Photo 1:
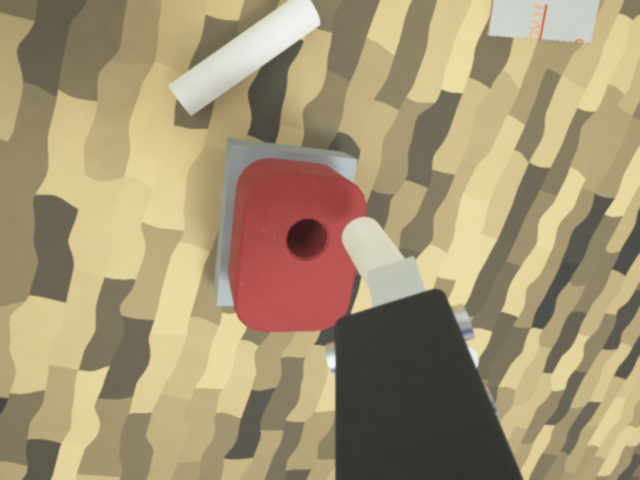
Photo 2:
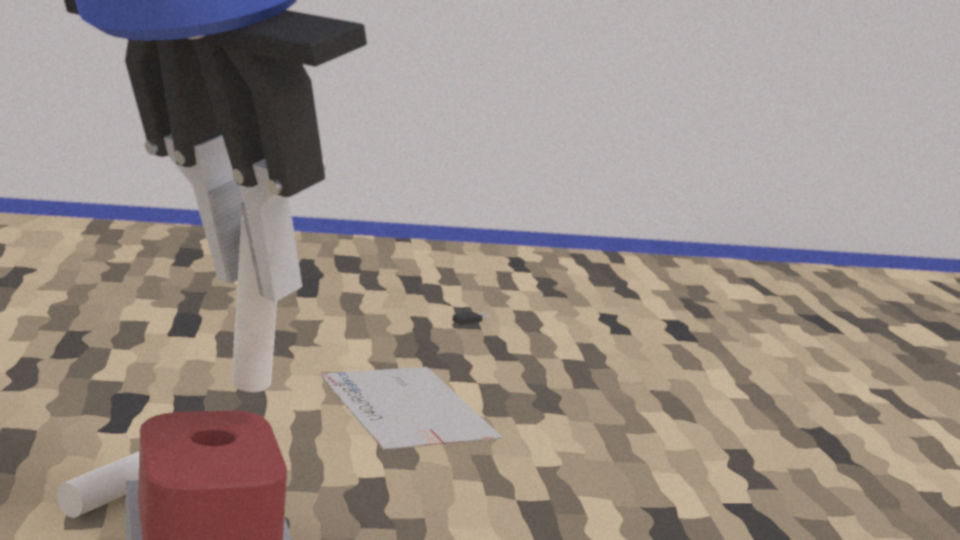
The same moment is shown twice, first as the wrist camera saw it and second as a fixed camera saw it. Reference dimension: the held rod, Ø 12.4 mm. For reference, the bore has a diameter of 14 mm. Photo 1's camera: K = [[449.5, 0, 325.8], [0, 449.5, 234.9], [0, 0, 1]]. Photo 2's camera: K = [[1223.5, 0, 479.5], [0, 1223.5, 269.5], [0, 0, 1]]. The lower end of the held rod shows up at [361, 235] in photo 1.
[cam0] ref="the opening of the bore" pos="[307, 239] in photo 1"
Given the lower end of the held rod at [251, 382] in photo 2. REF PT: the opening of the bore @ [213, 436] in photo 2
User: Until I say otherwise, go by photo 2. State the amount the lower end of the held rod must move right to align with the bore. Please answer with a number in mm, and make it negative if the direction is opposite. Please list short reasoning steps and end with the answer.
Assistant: Tip at [251, 382], bore at [213, 436]
Gap along the axis ≈ 15.2 mm
Pushed straight in, it lands at [249, 425]
Its miss has a component of 35.4 px right
Scale that way ≈ 3.18 px/mm
Offset = 35.4 / 3.18 = 11.1 mm
Answer: -11.1
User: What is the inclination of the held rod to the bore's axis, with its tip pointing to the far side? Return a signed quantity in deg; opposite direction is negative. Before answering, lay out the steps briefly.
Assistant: Tip at [251, 382]
30 mm back along its center line: [256, 298]
If it were straight, that would be at [255, 293]
The difference has a component of 4.3 px to the near side
At about 0.94 px/mm, that's 4.3 / 0.94 = 4.6 mm
Its tail end leans asin(4.6 / 30) = 9° that way, so its tip points to the far side
Answer: +9
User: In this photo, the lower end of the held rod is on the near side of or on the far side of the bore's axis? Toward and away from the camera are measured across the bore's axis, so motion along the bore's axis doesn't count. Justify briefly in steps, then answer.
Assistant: Photo 2: tip at [251, 382], bore at [213, 436]
Photo 1: tip at [361, 235], bore at [307, 239]
Let g be the gap along the axis, d the offset away from photo 2's camera, and s the offset to the right in photo 2
s ≈ 11.1 mm
In photo 2 it looks 17.5 mm out along the axis: 0.92 g + 0.4 d - 0.01 s = 17.5
In photo 1 it looks 8.6 mm out along the axis: 0.41 g - 0.6 d + 0.69 s = 8.6
Solving: g = 15.3 mm, d = 8.9 mm
Answer: Far side
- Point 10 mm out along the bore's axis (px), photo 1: [315, 250]
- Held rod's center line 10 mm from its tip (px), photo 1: [372, 251]
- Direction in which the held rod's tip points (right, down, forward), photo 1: [-0.24, -0.47, 0.85]
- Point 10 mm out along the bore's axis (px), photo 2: [214, 406]
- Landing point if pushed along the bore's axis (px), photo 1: [345, 220]
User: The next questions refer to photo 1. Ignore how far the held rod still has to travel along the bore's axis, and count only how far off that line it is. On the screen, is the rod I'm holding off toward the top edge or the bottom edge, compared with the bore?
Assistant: top
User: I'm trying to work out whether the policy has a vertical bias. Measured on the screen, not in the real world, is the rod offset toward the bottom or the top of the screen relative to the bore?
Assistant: Top
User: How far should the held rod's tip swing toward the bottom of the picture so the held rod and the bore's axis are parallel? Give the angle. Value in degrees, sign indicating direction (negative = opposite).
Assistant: +9
